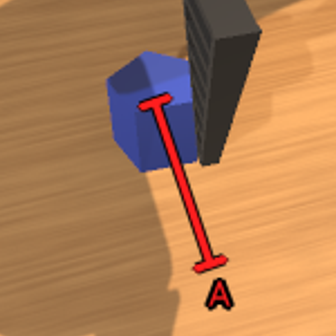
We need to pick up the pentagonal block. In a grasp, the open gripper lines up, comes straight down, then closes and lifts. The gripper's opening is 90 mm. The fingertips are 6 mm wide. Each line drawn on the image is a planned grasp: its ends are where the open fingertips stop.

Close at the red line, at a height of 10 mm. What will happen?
A finger hits the pentagonal block on the way in.
